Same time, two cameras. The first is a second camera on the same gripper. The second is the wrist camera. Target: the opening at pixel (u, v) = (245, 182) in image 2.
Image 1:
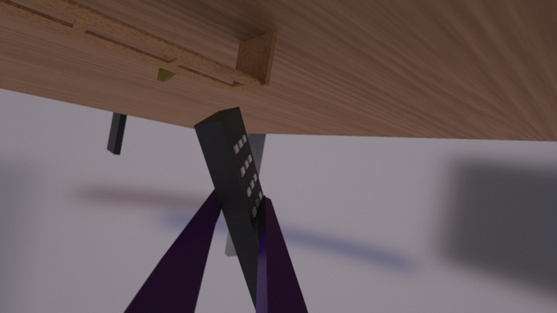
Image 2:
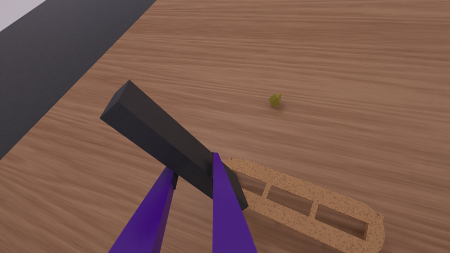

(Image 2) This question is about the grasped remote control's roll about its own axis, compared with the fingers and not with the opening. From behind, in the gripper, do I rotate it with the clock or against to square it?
with
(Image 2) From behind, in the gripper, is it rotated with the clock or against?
against
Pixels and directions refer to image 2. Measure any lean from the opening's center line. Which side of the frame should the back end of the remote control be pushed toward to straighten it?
Right
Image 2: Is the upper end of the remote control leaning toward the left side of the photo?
Yes
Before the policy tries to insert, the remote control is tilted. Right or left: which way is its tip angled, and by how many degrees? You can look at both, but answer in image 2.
Right, 21.2 degrees
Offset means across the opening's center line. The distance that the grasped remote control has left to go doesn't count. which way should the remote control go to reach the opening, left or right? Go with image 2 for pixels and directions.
right
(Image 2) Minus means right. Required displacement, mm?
-11.6 mm
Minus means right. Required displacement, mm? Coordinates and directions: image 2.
-11.6 mm
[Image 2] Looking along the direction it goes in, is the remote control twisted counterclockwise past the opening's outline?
No.
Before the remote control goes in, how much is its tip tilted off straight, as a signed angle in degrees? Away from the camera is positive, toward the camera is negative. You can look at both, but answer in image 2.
-21.4°
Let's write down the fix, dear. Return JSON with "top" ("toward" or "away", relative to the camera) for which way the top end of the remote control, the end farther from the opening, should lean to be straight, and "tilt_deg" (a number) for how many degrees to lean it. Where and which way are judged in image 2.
{"top": "toward", "tilt_deg": 21.4}
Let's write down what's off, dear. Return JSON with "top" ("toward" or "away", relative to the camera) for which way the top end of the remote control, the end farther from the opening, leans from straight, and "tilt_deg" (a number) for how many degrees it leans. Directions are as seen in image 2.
{"top": "away", "tilt_deg": 21.4}
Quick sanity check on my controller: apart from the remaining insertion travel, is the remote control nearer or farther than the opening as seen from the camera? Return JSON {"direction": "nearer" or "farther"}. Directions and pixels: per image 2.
{"direction": "nearer"}
